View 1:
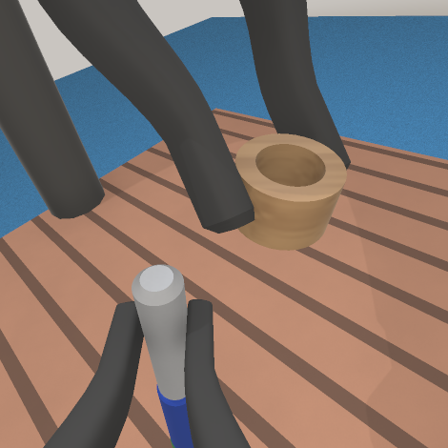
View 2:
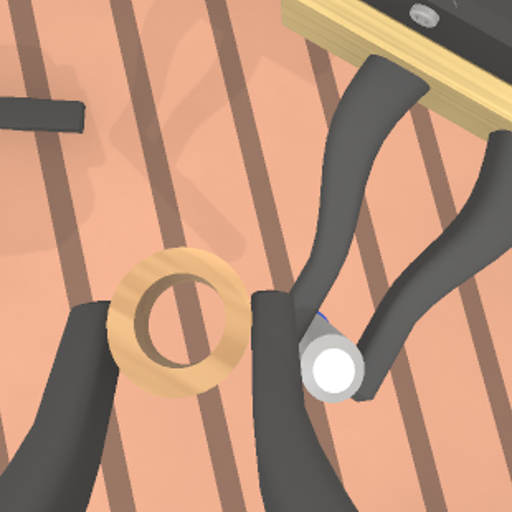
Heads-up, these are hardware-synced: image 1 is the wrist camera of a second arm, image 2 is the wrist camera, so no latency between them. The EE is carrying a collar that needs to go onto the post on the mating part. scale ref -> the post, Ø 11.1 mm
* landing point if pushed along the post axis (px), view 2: (197,313)

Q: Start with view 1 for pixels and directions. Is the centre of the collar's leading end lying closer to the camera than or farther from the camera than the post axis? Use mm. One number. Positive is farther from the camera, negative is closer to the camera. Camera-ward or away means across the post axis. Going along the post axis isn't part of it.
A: 4.2

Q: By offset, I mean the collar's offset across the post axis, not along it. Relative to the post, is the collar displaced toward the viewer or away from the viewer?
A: Away from the viewer

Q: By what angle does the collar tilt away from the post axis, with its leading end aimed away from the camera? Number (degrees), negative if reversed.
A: 7

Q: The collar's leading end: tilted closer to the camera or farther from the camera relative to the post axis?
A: farther
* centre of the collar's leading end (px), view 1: (277,213)
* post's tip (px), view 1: (156,277)
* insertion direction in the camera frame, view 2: [-0.05, 0.21, 0.98]
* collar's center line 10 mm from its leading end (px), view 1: (288,172)
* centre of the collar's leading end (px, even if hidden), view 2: (188,321)
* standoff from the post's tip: 13.2 mm
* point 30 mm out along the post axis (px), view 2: (368,418)
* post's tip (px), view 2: (333,370)
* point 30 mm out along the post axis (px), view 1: (131,148)
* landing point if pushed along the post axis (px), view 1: (271,260)

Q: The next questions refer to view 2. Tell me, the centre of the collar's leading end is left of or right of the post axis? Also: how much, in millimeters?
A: 23.1 mm left

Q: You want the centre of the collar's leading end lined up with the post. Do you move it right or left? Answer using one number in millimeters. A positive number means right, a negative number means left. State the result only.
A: 23.1

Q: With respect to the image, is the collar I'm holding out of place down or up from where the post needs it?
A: up

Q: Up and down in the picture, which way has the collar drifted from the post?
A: Up

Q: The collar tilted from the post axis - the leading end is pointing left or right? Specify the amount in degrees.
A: 1° left

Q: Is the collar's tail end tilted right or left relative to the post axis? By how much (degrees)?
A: 1° right
